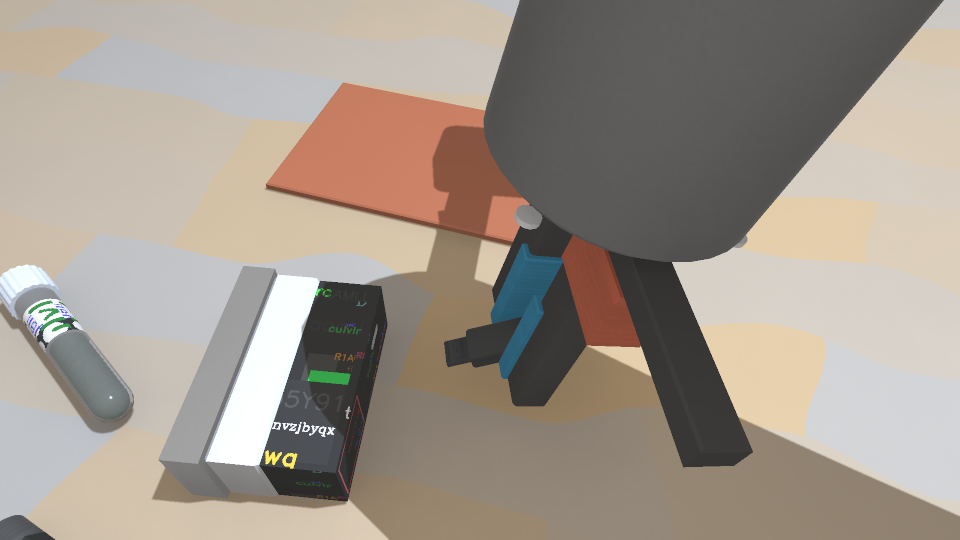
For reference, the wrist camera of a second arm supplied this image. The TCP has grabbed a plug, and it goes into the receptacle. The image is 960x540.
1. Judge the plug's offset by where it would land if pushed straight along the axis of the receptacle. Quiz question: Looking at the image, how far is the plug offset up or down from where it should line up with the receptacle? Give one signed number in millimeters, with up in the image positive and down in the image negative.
-3 mm
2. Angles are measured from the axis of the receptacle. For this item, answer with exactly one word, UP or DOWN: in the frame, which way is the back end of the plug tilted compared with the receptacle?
UP
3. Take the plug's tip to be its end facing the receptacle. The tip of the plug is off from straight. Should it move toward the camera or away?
toward
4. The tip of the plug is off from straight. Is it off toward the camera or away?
away
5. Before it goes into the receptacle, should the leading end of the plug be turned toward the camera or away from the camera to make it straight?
toward
